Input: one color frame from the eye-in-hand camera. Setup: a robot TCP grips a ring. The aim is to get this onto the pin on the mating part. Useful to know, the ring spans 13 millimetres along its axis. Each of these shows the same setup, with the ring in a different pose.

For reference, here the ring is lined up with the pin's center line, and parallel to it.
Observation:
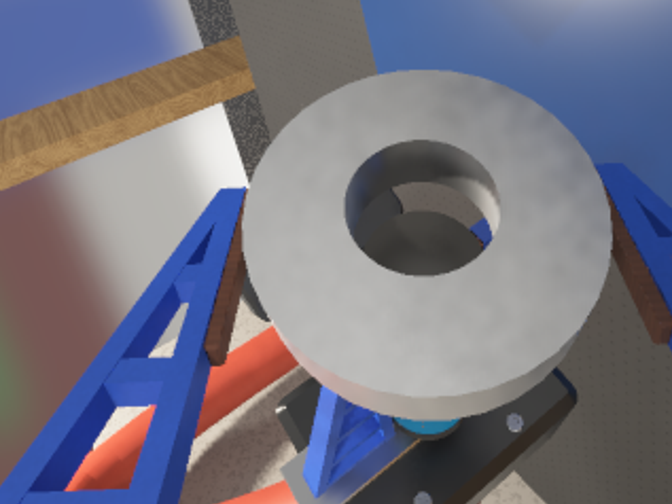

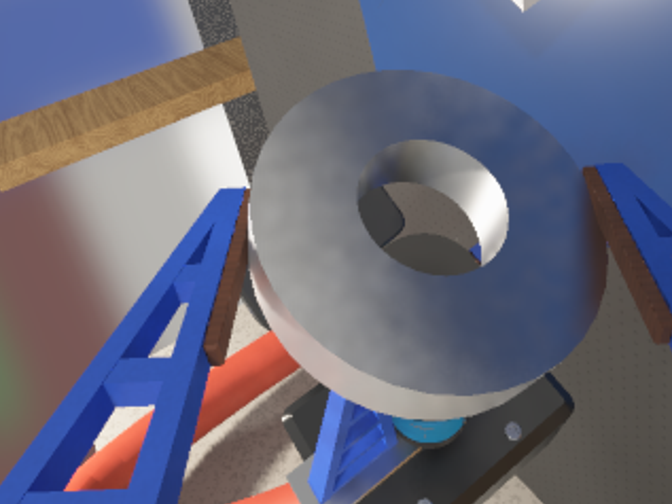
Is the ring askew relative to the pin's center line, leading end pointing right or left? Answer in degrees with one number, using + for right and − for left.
-14.7
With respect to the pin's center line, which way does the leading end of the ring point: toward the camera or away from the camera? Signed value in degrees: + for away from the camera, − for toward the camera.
-1.1
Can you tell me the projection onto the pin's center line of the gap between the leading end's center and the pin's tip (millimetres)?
18.1
